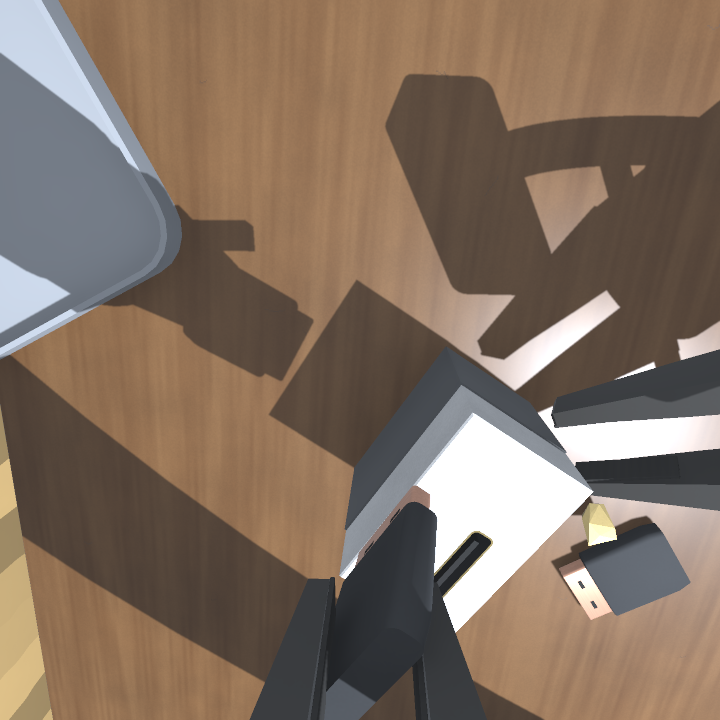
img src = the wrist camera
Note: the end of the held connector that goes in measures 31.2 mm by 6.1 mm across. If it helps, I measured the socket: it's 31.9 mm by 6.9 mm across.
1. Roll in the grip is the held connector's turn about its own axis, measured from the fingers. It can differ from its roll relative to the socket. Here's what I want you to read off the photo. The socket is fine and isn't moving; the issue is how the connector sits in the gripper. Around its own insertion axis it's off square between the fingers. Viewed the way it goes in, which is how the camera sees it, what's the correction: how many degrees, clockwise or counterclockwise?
32 degrees counterclockwise
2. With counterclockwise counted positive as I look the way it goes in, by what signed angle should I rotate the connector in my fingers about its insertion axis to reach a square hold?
32°
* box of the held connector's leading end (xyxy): [359, 485, 430, 563]
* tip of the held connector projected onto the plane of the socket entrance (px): (393, 508)
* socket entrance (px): (453, 569)
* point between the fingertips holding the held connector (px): (372, 597)
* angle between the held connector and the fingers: 9°
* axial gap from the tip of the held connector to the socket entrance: 8 mm
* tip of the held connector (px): (393, 525)
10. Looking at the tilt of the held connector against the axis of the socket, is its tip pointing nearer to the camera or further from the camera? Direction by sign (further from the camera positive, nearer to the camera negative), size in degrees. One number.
1
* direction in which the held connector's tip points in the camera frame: [0.20, -0.29, 0.94]
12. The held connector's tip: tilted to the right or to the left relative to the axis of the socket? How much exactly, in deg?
right, 7°
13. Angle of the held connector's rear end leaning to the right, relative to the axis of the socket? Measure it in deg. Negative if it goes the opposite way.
-7
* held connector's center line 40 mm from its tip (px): (369, 645)
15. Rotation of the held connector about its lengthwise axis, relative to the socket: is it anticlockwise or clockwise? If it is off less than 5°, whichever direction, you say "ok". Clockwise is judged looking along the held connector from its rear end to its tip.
ok
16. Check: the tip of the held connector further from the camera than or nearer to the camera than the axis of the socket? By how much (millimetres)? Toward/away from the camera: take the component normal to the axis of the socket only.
nearer, 24 mm
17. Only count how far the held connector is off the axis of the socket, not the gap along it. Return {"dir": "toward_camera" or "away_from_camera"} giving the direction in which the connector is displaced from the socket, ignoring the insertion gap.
{"dir": "toward_camera"}
